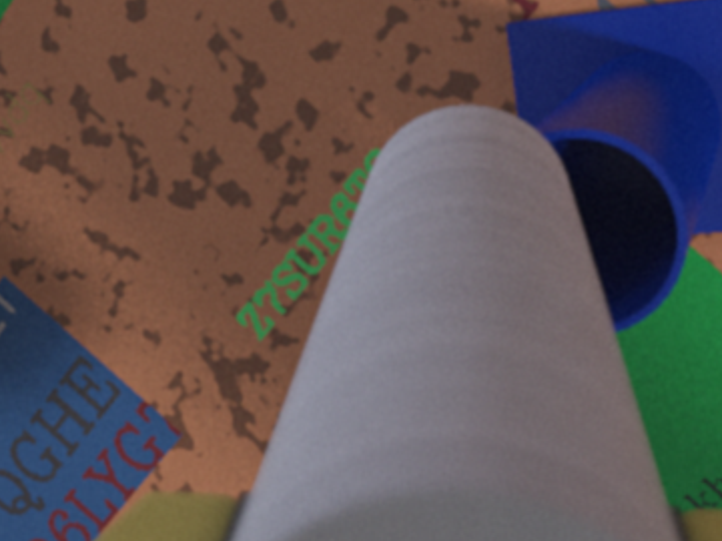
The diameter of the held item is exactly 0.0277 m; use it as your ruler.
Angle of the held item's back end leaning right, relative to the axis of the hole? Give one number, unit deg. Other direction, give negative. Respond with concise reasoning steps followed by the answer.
Leading end at (467, 207)
50 mm back along its center line: (464, 324)
If it were straight, that would be at (353, 320)
The difference has a component of 108.0 px right
At about 9.74 px/mm, that's 108.0 / 9.74 = 11.1 mm
Its back end leans asin(11.1 / 50) = 13° that way, so its leading end points left
Answer: 13

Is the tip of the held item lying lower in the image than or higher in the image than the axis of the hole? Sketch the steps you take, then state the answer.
Leading end at (467, 207), hole at (578, 235)
Gap along the axis ≈ 11.8 mm
Pushed straight in, it lands at (486, 188)
Its miss has a component of 41.1 px up in the image
Scale that way ≈ 6.83 px/mm
Offset = 41.1 / 6.83 = 6.0 mm
Answer: Higher

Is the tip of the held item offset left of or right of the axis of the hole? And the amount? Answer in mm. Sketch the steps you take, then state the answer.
Leading end at (467, 207), hole at (578, 235)
Gap along the axis ≈ 11.8 mm
Pushed straight in, it lands at (486, 188)
Its miss has a component of 92.8 px left
Scale that way ≈ 6.94 px/mm
Offset = 92.8 / 6.94 = 13.4 mm
Answer: Left, 13.4 mm

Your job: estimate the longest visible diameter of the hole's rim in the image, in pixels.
197 px

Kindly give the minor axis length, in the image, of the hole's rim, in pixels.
188 px

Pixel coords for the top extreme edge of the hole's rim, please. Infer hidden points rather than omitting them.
(581, 138)

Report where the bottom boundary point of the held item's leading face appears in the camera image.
(467, 304)

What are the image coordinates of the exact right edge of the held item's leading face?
(570, 207)

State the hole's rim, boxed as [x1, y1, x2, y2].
[482, 138, 677, 328]

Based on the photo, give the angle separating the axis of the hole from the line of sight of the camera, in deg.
17°

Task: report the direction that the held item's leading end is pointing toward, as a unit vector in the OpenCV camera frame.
[0.03, -0.27, 0.96]

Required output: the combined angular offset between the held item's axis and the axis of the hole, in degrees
13°
